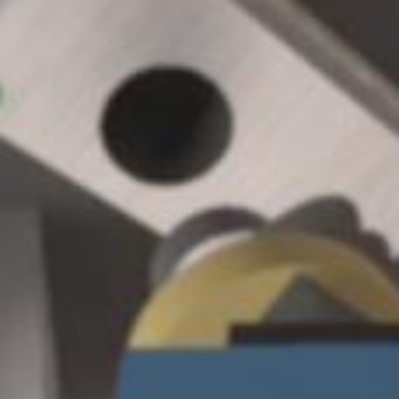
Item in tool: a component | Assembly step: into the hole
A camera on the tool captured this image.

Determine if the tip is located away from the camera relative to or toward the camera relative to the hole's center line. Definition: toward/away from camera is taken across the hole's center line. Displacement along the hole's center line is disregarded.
away

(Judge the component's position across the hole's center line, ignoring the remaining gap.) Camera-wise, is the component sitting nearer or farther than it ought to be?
farther

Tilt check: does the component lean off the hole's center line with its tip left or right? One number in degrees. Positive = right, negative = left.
-5.6

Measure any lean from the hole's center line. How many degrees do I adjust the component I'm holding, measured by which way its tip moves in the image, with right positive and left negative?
5.6°

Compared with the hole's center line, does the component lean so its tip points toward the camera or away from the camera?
away

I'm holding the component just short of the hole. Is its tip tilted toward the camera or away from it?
Away from the camera.

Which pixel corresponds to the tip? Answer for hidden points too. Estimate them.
[221, 270]

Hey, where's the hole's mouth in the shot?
[167, 128]

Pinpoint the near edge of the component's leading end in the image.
[205, 209]

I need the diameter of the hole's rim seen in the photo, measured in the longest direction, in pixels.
136

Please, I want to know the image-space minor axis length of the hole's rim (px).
122

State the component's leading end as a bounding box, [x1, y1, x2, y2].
[153, 206, 286, 329]

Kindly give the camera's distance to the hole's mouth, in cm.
19.9 cm

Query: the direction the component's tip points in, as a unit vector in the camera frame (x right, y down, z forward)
[-0.29, -0.50, 0.82]

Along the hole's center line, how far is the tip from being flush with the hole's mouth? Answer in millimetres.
33.5 mm

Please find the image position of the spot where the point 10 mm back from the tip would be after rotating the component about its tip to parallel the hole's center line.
[230, 304]

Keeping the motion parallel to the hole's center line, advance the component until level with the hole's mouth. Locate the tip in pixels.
[196, 172]

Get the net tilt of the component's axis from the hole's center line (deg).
11.2
